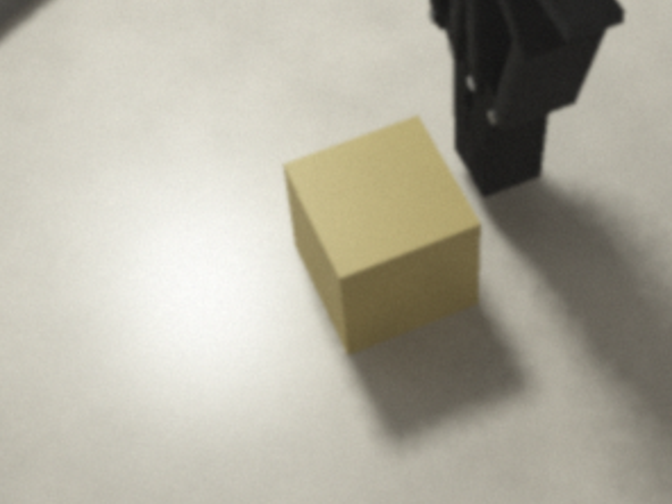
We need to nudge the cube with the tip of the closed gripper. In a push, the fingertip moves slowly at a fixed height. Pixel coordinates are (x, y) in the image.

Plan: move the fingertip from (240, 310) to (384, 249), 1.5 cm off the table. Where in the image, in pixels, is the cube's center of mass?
(382, 235)

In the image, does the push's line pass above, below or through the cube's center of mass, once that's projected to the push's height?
Through it

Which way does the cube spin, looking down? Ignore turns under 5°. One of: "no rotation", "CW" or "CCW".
no rotation
